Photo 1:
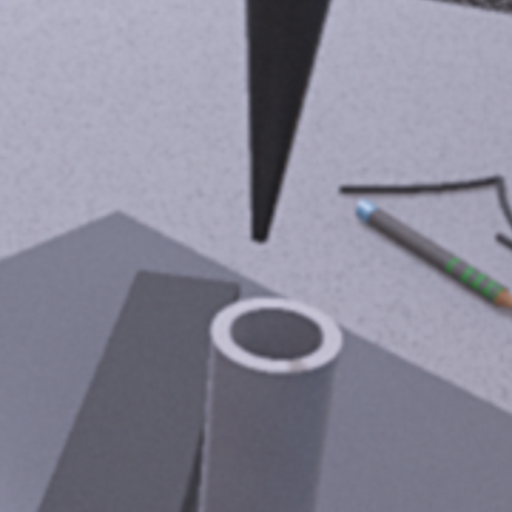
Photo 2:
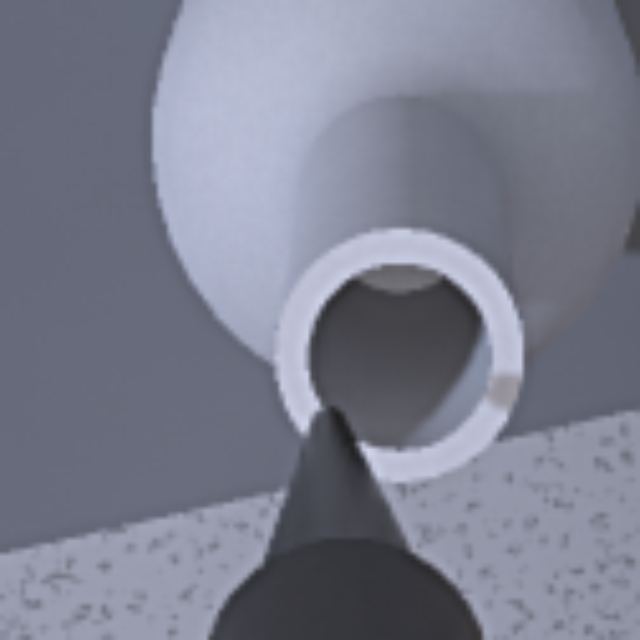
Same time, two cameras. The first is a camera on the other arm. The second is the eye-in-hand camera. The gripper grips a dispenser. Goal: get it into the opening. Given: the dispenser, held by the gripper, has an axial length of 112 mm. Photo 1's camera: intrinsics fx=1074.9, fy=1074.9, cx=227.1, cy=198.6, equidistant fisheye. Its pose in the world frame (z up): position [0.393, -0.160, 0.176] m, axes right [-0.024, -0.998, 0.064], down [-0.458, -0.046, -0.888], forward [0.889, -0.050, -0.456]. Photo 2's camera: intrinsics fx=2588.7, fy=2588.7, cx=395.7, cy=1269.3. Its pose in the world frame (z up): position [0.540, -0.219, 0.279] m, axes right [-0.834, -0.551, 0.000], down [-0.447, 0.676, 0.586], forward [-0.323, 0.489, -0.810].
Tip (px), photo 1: x=259, y=239
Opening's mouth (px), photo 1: x=276, y=333
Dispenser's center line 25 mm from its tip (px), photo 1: x=280, y=59
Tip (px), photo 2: x=328, y=424
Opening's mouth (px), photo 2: x=399, y=358
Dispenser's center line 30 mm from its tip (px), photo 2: x=340, y=596
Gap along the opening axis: 12.1 mm
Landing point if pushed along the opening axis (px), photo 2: x=332, y=368
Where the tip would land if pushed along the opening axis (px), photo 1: x=252, y=317

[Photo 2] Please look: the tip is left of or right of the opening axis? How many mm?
Left, 4.6 mm

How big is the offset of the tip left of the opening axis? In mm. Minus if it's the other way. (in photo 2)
4.6

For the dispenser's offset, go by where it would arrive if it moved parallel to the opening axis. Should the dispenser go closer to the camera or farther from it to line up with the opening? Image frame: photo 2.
Closer

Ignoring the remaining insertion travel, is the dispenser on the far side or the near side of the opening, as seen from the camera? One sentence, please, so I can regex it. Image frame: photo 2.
It is on the far side.

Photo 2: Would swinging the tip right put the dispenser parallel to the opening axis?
Yes

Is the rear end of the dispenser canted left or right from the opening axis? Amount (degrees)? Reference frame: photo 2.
Right, 2 degrees

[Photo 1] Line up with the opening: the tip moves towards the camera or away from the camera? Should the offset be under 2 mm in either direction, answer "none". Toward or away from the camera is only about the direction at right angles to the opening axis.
Towards
